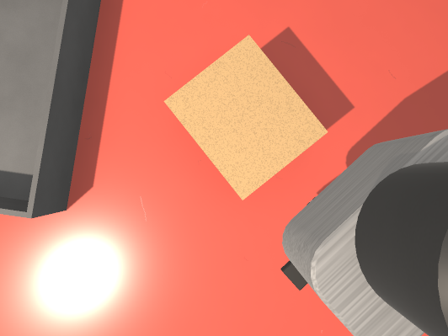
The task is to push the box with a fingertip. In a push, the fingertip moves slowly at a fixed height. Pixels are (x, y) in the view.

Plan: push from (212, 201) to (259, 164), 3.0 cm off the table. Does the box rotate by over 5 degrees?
Yes
